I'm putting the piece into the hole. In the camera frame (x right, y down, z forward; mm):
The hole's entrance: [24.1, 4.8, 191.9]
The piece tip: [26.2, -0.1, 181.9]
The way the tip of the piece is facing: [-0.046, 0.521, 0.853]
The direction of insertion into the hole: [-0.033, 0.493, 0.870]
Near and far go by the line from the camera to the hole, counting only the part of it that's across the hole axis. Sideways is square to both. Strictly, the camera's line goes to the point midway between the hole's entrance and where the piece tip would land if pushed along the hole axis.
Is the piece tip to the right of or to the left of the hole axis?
Right
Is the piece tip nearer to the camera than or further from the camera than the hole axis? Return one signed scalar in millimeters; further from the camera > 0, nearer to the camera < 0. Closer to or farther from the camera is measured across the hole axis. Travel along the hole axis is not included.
-0.1
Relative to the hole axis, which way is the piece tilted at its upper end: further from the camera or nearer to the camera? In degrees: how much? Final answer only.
2.0° further
